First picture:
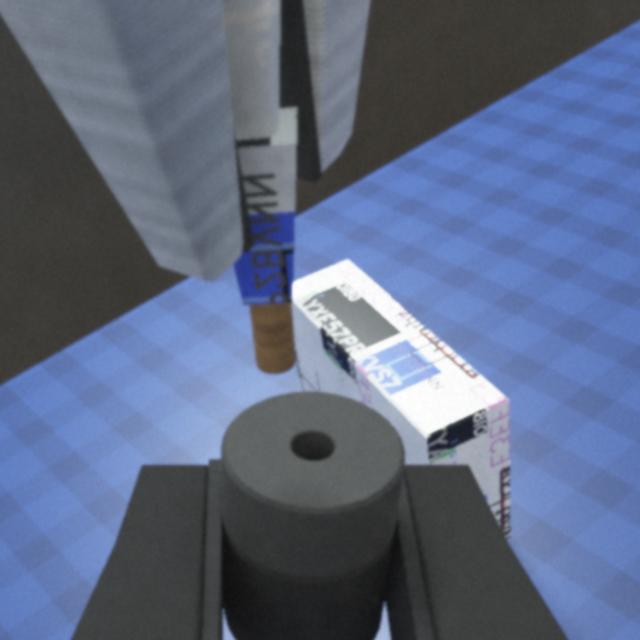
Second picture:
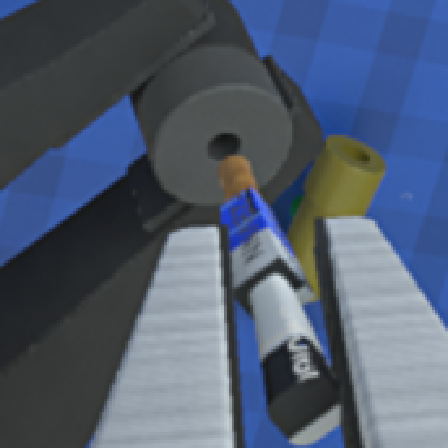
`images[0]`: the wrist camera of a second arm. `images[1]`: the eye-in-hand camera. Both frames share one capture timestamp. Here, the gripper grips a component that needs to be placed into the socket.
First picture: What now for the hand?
Tilt the component's back end 6° right, pivoting on its leading end. Shift the component 0.0036 m right and 0.0010 m to the near side. Then slide it straight in.

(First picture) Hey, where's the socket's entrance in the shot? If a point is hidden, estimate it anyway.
(312, 445)

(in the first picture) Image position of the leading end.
(276, 362)

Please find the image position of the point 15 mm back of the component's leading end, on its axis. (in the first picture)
(260, 208)

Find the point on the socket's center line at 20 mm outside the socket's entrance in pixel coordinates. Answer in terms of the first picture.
(324, 253)

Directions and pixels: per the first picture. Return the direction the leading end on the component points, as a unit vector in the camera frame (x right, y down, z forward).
[0.10, 0.74, 0.66]

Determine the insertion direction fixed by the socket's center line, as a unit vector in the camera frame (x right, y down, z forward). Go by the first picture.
[0.00, 0.76, 0.65]

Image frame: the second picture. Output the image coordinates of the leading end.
(233, 168)

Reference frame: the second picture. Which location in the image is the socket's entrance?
(223, 147)

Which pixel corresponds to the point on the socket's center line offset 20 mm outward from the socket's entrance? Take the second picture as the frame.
(271, 262)

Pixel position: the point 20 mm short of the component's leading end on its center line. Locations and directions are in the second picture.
(269, 284)

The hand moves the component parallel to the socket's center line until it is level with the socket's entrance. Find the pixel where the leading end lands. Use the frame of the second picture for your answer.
(215, 124)

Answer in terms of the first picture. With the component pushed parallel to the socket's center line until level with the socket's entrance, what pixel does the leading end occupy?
(274, 436)
